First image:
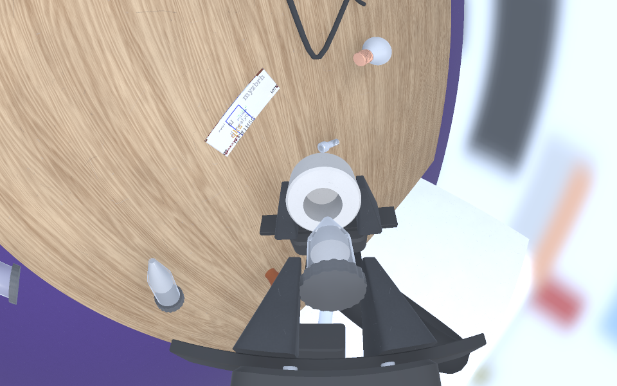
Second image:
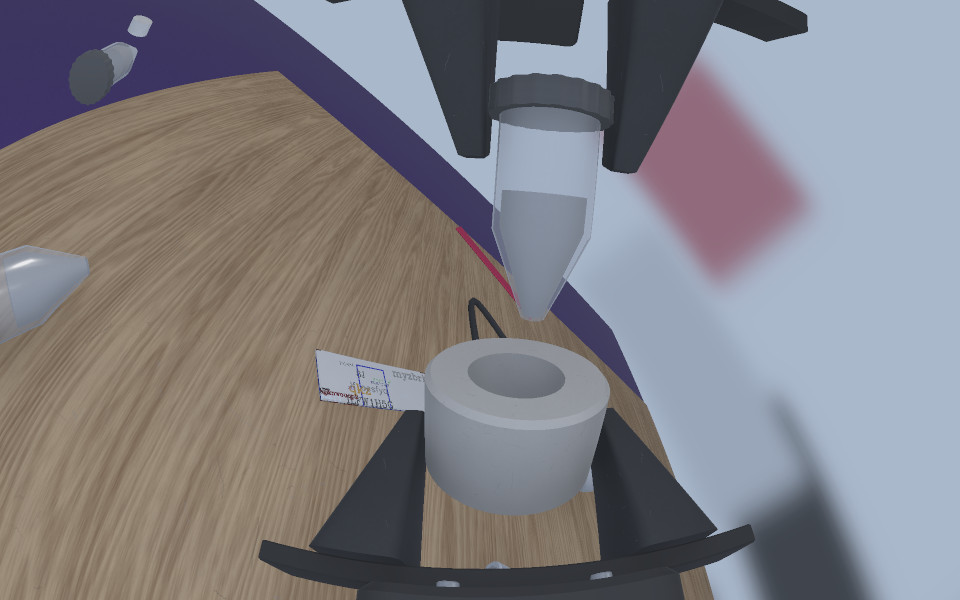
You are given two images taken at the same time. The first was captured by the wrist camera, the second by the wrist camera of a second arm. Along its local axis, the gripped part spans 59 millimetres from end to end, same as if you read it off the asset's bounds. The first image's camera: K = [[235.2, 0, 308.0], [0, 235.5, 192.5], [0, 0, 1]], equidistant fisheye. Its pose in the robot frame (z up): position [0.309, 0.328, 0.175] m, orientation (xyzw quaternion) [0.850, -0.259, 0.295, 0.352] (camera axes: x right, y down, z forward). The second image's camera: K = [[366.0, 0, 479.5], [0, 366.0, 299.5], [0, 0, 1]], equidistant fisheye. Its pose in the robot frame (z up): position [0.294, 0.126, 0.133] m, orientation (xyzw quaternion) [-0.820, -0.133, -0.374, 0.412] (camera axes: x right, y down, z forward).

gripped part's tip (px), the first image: (327, 220)
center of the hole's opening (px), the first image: (322, 205)
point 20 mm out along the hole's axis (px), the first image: (323, 221)
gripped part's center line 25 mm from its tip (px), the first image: (329, 245)
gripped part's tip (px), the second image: (532, 317)
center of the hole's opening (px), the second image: (516, 373)
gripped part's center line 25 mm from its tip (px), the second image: (541, 224)
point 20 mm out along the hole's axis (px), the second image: (523, 307)
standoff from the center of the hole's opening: 17.7 mm
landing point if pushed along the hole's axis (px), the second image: (525, 375)
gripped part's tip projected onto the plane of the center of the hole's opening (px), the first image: (326, 206)
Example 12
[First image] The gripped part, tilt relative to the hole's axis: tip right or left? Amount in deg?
0°
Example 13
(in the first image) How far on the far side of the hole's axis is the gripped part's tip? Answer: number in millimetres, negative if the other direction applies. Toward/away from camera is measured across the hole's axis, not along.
+1.2
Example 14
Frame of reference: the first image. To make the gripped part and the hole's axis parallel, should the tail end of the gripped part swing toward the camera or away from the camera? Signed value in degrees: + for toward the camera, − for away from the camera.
+1
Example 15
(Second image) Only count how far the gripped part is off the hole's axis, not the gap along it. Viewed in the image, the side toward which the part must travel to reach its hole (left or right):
Left
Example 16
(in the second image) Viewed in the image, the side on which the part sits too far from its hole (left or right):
Right
